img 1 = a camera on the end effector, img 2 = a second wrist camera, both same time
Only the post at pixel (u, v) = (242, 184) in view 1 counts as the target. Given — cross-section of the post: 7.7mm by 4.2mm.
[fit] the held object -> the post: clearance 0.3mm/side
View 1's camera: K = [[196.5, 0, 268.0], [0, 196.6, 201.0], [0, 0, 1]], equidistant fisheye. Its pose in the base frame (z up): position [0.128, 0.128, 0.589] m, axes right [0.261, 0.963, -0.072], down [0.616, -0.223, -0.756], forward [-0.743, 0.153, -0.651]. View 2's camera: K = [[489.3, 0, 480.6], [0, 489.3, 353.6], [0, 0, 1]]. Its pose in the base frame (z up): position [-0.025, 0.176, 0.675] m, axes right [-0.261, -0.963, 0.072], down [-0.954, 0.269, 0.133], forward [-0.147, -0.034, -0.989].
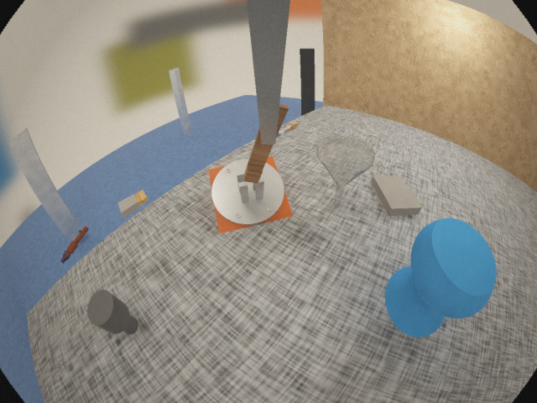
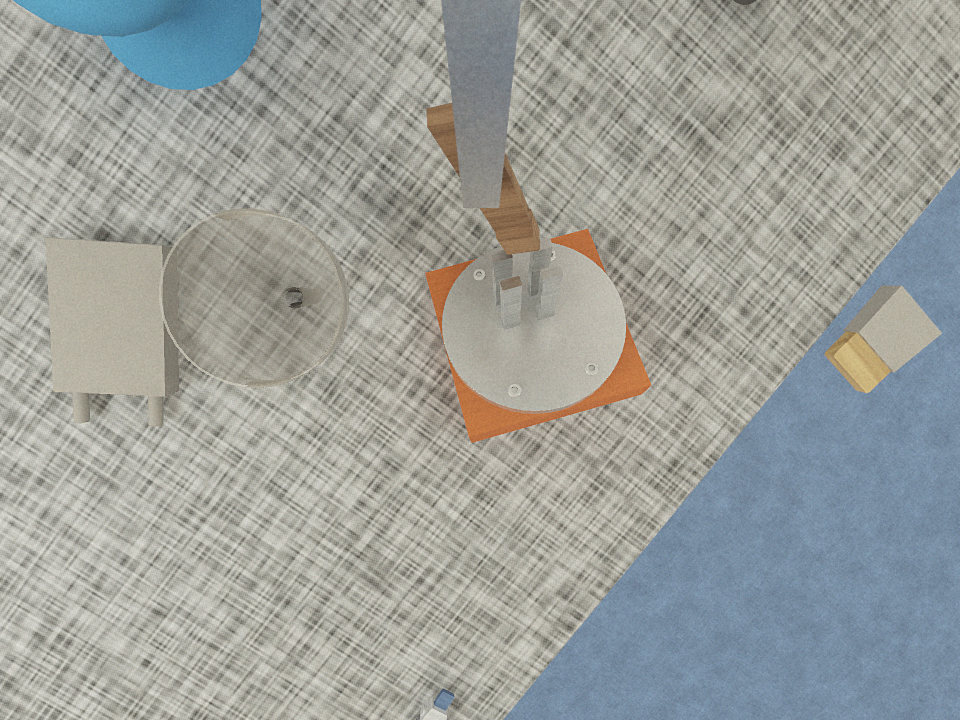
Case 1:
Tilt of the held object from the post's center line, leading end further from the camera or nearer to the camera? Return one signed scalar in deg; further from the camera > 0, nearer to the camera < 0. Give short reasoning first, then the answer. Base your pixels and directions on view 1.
Leading end at [251, 178]
30 mm back along its center line: [259, 155]
If it were straight, that would be at [250, 158]
The difference has a component of 3.9 px further from the camera
At about 1.07 px/mm, that's 3.9 / 1.07 = 3.6 mm
Its tail end leans asin(3.6 / 30) = 7° that way, so its leading end points nearer to the camera
So: -7

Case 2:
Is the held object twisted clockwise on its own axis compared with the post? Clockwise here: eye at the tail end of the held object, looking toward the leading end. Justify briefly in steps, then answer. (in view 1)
Across its leading end, its midline runs from [244, 177] to [258, 179]
Matched to the post, that would run from [244, 179] to [257, 178]
So it's rolled about 15° clockwise
So: yes

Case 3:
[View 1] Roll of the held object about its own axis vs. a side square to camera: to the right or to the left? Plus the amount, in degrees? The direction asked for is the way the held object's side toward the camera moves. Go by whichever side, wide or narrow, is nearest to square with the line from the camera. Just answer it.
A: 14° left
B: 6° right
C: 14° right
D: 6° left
C

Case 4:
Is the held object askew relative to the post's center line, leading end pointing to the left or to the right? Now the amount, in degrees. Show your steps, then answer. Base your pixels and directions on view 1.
Leading end at [251, 178]
30 mm back along its center line: [259, 155]
If it were straight, that would be at [250, 158]
The difference has a component of 9.8 px to the right
At about 1.33 px/mm, that's 9.8 / 1.33 = 7.4 mm
Its tail end leans asin(7.4 / 30) = 14° that way, so its leading end points to the left
So: left, 14°
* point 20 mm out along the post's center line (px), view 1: [241, 172]
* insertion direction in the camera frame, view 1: [-0.06, 0.39, 0.92]
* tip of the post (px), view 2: [541, 244]
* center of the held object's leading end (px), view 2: [522, 241]
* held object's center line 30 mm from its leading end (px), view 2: [503, 204]
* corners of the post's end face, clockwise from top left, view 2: [530, 242], [549, 237], [553, 246], [533, 251]
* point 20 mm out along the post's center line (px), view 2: [545, 213]
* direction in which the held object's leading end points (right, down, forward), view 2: [0.28, 0.16, 0.95]
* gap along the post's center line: 6.3 mm
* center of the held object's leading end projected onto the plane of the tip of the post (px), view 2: [522, 250]
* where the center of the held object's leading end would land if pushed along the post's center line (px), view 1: [251, 182]

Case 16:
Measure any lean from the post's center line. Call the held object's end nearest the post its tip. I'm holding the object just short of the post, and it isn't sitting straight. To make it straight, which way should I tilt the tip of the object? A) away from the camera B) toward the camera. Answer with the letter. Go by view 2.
B

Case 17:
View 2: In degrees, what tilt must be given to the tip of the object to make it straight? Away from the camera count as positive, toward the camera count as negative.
-10°
